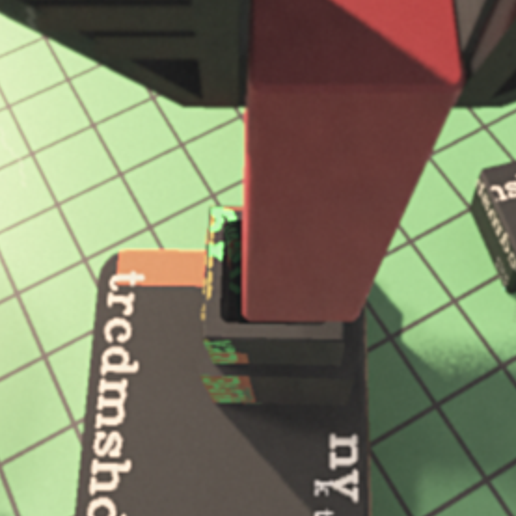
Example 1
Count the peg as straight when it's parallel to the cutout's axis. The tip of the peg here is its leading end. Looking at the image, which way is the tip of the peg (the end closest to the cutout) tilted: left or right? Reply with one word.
left
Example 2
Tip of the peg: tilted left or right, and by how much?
Left by 4°
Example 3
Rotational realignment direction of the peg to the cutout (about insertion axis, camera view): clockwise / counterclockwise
clockwise
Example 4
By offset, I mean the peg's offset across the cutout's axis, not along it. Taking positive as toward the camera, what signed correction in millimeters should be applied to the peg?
-3 mm
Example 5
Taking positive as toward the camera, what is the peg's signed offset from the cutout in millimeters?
+3 mm
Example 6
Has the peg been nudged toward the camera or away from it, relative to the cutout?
Toward it
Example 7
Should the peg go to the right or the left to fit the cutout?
It should go to the left.
